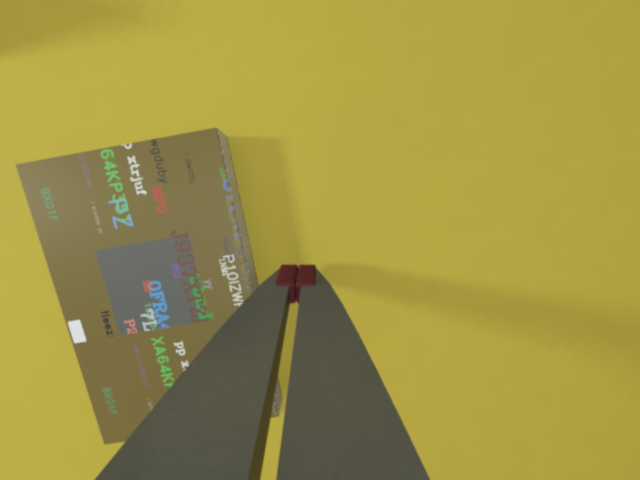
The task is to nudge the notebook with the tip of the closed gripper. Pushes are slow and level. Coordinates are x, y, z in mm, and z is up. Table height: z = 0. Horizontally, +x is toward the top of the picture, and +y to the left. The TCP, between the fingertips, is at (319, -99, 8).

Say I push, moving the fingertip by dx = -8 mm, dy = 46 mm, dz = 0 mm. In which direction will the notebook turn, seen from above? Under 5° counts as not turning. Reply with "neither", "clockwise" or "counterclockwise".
neither

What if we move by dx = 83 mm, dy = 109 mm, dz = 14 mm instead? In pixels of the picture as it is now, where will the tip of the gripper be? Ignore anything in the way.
(3, 68)
